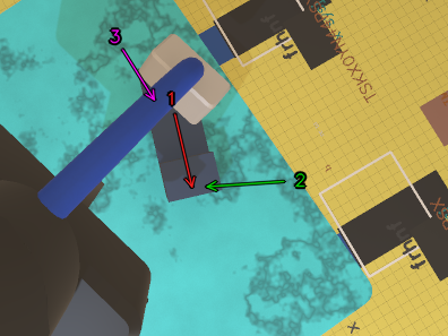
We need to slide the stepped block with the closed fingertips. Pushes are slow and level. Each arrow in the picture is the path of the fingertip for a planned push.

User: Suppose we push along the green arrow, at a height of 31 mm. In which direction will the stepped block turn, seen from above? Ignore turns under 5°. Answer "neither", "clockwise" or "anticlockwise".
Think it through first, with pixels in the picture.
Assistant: The push goes from (284, 181) to (207, 186).
In the picture, it goes mostly left.
The center of mass is at (180, 142).
The push's line passes below the center of mass.
Pushing left, below the center of mass, turns it clockwise.
Answer: clockwise
